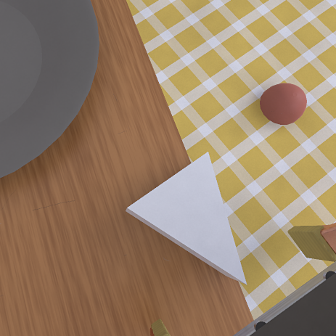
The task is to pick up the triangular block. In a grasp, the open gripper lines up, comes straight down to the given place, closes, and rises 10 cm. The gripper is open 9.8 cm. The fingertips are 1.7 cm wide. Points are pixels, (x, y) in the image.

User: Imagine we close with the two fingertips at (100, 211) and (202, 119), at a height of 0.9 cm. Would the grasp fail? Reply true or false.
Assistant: true
